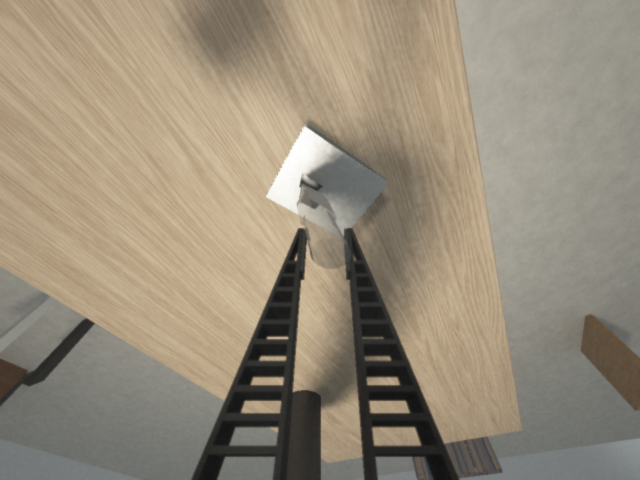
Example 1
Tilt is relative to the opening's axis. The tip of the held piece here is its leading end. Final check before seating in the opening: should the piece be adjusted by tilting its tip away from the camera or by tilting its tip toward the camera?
It should be adjusted by tilting its tip 5° toward the camera.
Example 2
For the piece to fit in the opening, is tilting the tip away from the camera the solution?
No
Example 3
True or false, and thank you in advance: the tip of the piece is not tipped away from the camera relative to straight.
False
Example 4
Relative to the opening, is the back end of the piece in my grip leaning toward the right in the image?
Yes
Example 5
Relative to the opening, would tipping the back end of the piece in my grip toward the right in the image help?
No
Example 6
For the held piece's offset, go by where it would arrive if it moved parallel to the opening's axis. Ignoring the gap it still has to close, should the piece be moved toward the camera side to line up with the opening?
Yes
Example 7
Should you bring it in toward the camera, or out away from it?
In toward the camera
